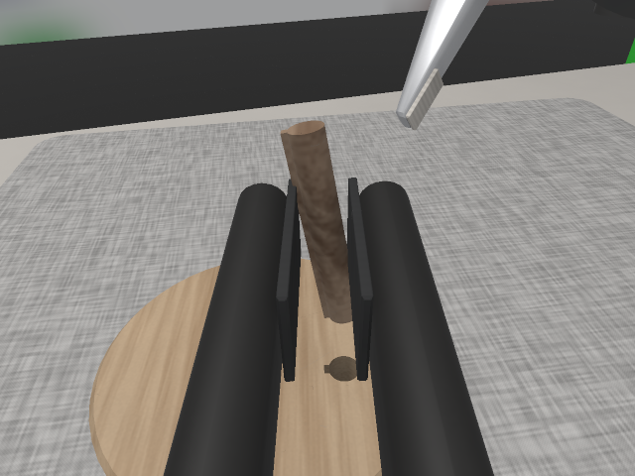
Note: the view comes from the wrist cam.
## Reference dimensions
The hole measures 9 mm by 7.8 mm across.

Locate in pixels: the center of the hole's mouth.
[344, 368]
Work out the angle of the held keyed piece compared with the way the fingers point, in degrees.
94
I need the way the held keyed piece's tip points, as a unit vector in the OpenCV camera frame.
[0.18, 0.83, 0.52]
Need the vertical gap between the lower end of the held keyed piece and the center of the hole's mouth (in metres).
0.0166
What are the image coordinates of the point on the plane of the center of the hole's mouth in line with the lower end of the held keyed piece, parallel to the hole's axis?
[343, 358]
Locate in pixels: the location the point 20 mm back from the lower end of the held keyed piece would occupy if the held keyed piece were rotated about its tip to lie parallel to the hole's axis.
[345, 245]
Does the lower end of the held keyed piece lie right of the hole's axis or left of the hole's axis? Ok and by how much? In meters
0.0003 m left
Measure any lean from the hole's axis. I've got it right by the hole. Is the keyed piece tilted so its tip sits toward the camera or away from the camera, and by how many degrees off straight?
Tip toward the camera, 3°
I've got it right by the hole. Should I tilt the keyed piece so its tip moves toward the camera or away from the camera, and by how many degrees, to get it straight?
Tip away from the camera, 3°
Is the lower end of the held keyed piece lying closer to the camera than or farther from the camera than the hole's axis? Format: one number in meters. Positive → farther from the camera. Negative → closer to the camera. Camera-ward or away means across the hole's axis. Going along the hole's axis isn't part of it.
0.0031
